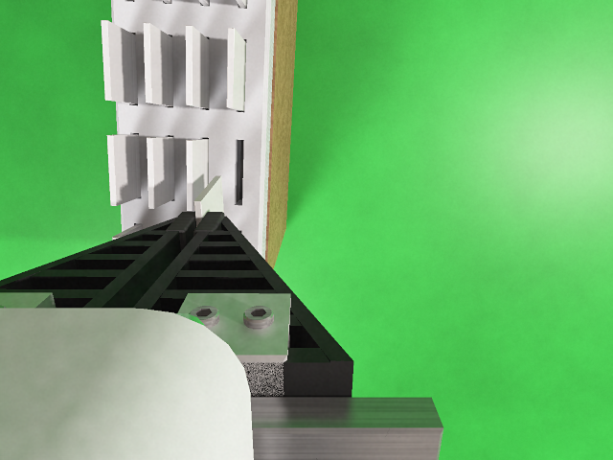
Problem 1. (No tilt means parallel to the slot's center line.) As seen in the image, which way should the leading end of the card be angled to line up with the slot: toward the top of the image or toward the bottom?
bottom

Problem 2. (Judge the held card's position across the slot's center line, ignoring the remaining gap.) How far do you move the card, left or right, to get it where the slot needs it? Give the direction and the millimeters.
5.4 mm right

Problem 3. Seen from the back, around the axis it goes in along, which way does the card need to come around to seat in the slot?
Clockwise

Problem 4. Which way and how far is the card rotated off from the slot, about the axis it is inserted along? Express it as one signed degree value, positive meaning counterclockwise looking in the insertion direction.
+3°

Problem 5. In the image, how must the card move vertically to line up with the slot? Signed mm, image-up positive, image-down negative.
+11.7 mm
